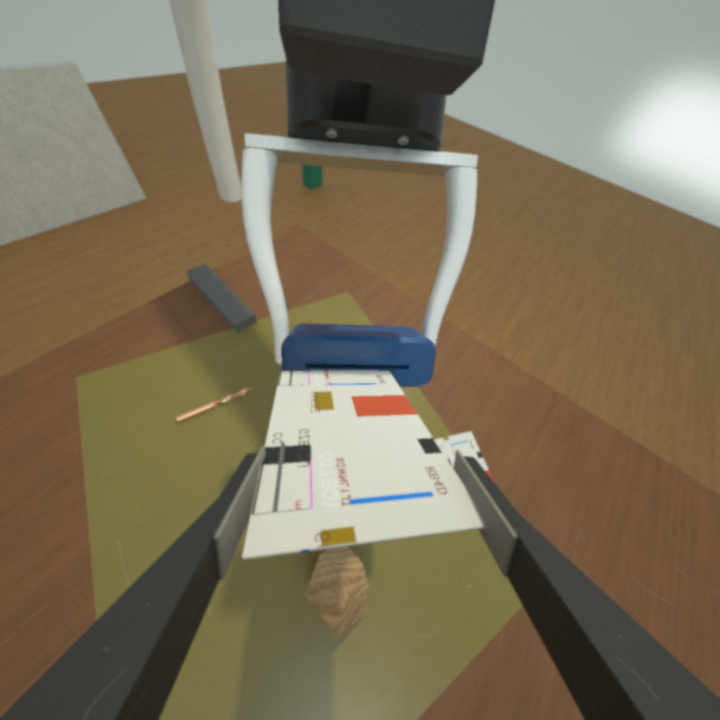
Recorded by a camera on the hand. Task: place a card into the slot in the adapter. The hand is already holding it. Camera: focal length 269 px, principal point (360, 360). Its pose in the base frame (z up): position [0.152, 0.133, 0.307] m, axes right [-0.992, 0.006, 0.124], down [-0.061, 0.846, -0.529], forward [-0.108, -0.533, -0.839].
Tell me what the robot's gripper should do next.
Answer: Tilt the card's back end 5° to the left and 6° toward the viewer, pivoting on its tip. Move the card 11.3 mm to the right and 2.1 mm away from the viewer. Then slide it straight in.

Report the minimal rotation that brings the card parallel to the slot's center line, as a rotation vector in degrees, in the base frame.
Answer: [5, 4, -5]

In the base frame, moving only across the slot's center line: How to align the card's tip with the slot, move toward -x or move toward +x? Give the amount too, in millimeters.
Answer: -x, 11.5 mm

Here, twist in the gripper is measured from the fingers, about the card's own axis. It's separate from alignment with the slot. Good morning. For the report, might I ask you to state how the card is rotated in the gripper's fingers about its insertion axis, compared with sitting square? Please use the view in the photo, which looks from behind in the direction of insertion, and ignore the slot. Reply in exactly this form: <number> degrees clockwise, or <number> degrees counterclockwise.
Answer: 2 degrees clockwise

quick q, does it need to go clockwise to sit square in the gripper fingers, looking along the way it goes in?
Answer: no

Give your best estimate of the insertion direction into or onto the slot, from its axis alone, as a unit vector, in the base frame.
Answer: [0.00, -0.76, -0.65]

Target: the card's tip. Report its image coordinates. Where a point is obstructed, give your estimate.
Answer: (336, 371)

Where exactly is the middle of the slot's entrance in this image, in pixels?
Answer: (358, 366)

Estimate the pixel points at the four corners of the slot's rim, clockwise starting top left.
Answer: (305, 363), (409, 365), (408, 369), (305, 368)

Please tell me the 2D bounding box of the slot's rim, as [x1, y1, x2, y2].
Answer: [305, 363, 409, 369]

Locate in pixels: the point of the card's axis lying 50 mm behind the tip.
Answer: (351, 434)

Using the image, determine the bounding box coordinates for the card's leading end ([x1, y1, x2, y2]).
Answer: [283, 370, 385, 372]

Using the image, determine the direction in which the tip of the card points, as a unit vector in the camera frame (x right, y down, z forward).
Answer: [-0.18, -0.39, 0.91]

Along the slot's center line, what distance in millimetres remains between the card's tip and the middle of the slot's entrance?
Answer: 8.7 mm

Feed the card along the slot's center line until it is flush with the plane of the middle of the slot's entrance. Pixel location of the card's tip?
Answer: (336, 365)

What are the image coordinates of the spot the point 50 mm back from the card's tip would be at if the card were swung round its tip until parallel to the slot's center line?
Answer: (337, 423)
